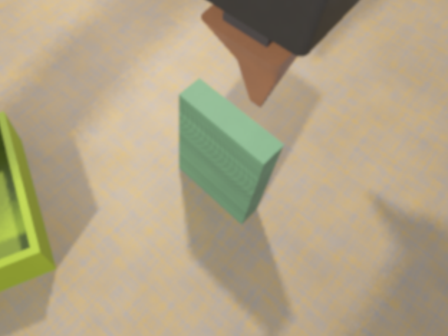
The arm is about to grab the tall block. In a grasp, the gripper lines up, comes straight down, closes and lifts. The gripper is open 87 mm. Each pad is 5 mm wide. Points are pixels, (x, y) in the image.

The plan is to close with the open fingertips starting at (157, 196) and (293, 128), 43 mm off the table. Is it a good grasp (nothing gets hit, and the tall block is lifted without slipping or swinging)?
Yes
